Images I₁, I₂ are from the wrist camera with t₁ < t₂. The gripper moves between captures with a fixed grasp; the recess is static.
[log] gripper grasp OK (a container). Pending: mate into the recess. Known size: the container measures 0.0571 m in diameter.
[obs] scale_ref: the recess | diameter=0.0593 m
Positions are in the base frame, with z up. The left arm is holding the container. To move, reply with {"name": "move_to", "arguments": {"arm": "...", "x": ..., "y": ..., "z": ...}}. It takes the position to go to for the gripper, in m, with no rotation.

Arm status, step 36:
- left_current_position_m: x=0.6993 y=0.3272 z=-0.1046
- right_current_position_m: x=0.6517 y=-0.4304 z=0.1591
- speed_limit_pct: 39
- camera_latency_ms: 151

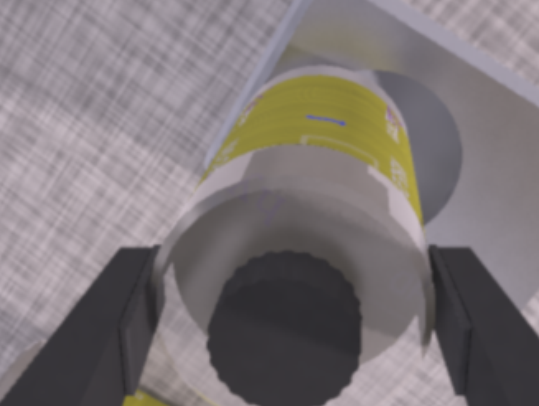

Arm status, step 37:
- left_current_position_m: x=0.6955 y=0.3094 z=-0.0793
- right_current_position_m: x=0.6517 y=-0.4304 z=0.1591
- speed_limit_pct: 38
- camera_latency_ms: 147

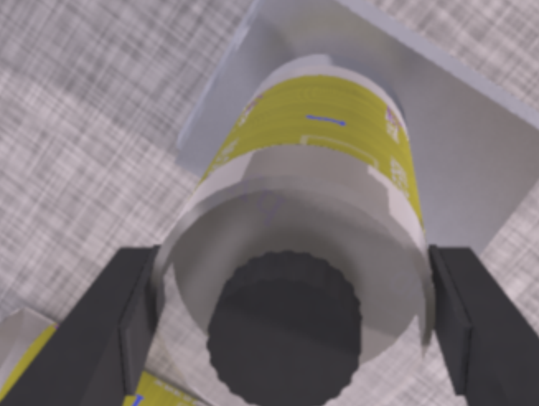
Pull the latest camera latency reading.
147 ms
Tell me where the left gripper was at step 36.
x=0.6993 y=0.3272 z=-0.1046
